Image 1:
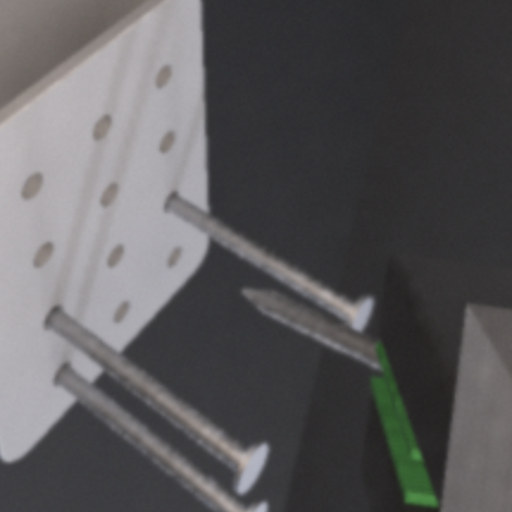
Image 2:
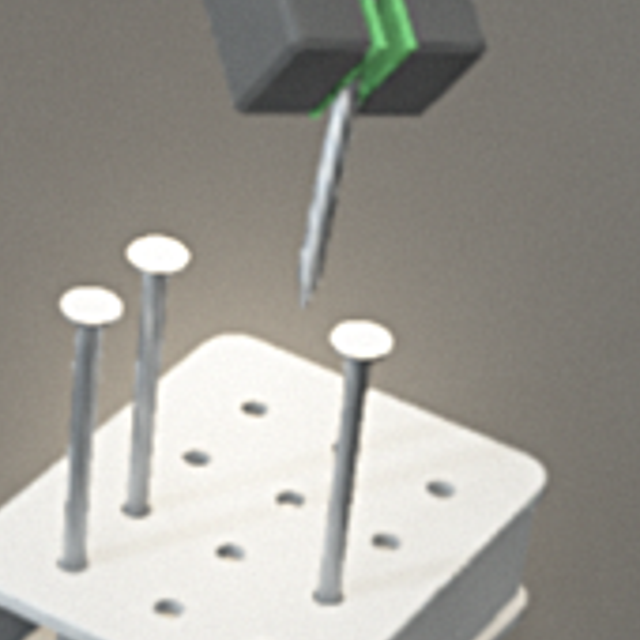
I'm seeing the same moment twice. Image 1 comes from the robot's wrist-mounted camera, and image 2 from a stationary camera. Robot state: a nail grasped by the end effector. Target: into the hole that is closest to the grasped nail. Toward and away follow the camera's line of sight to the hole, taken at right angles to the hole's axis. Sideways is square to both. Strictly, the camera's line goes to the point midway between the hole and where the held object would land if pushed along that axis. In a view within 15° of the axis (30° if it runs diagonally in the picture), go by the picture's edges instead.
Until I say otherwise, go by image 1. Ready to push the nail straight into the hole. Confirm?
Not yet. Swing the nail's tail end 5.8° down in the image and 13.6° away from the camera, pivoting on its leading end. Move the nail 0.0014 m up in the image and 0.0025 m away from the camera. Then slide it straight in.
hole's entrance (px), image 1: (109, 194)
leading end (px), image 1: (243, 289)
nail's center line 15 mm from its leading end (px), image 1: (313, 323)
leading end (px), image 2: (302, 308)
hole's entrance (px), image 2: (290, 499)
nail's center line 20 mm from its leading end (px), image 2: (328, 182)
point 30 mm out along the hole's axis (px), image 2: (309, 339)
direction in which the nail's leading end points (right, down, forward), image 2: [-0.18, 0.89, 0.42]
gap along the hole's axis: 0.0337 m
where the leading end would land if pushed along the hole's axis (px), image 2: (281, 489)
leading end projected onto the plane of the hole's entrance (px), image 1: (99, 197)

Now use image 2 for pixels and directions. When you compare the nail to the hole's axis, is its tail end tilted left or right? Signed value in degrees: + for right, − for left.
4.8
